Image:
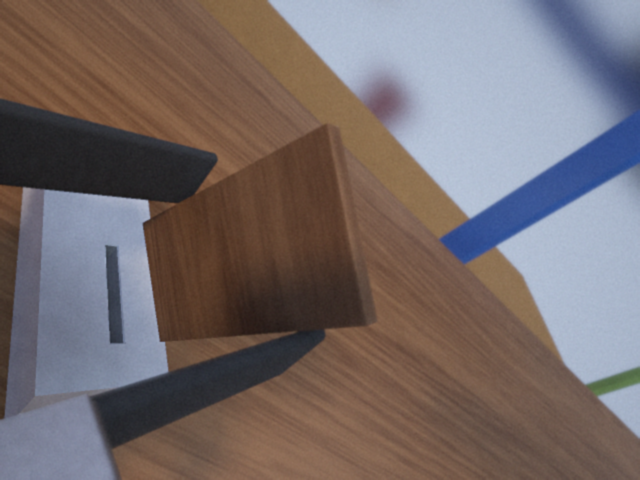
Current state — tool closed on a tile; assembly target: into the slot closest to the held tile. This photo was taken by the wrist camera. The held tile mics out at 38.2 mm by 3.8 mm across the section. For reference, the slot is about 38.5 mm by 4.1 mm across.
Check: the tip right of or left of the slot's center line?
Right
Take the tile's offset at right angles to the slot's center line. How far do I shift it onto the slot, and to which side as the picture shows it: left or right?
8.0 mm to the left
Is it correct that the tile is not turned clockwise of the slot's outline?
Yes
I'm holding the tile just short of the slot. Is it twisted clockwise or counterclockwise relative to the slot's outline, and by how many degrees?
Counterclockwise, 12.5 degrees.
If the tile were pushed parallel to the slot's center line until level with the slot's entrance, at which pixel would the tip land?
(128, 310)
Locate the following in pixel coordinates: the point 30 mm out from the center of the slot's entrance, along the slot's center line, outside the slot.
(153, 244)
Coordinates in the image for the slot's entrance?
(114, 290)
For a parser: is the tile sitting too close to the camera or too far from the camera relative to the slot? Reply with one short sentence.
It is too close to the camera.
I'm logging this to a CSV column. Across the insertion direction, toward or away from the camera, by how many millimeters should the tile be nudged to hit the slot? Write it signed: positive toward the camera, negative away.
-3.4
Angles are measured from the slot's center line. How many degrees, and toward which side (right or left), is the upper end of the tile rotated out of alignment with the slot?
12.7° to the right
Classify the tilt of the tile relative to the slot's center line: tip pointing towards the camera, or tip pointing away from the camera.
Away
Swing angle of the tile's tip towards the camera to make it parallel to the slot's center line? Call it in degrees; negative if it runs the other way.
+16.8
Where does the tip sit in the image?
(156, 281)
